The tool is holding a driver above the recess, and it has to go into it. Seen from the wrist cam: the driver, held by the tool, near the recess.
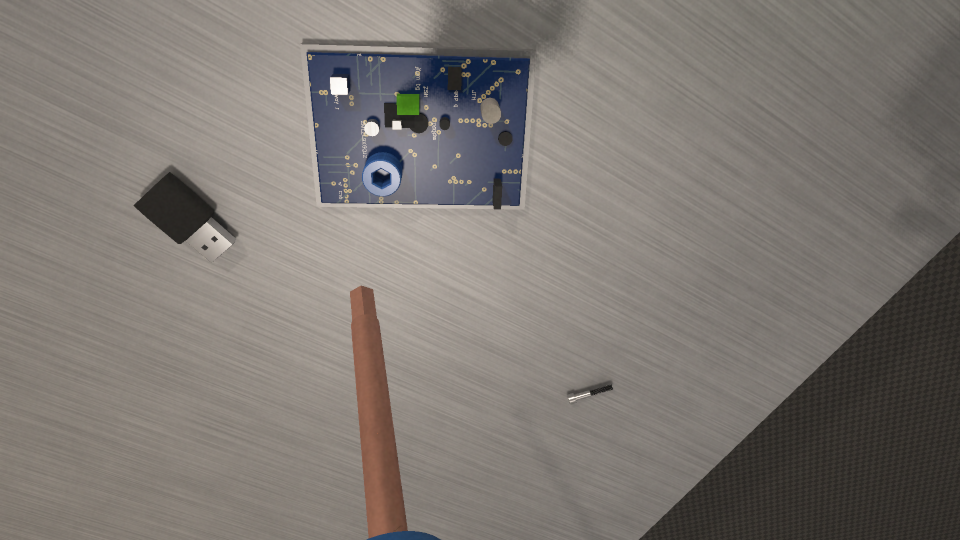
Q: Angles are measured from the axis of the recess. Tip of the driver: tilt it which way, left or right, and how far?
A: 13° to the right
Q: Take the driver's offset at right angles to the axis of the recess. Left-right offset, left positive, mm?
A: -2.8 mm
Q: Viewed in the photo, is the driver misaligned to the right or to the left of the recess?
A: Right
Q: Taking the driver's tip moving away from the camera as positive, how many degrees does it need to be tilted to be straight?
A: 6°
